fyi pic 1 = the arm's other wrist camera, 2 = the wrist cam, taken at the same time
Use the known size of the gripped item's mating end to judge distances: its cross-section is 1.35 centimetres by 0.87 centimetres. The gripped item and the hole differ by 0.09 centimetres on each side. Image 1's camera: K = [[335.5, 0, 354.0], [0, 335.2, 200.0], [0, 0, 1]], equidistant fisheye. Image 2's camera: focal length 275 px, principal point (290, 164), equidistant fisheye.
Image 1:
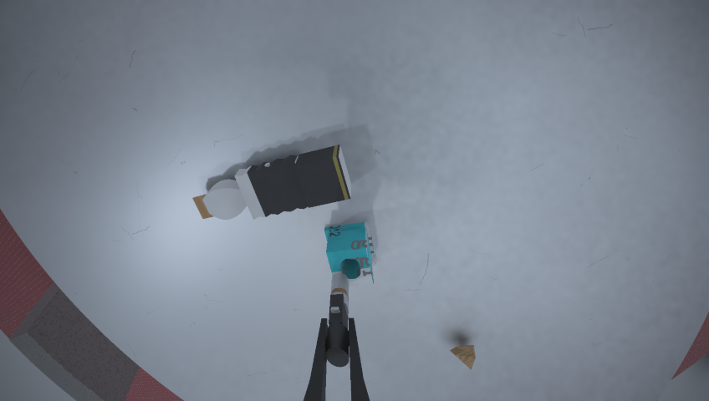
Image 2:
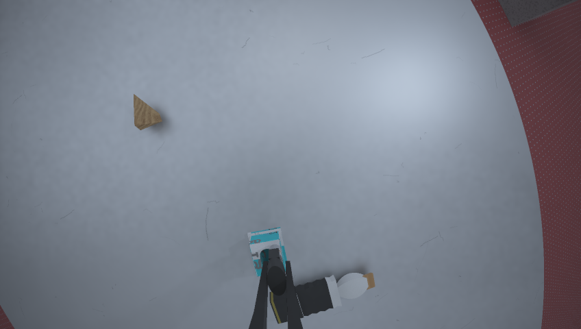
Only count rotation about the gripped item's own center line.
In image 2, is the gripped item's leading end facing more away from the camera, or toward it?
away
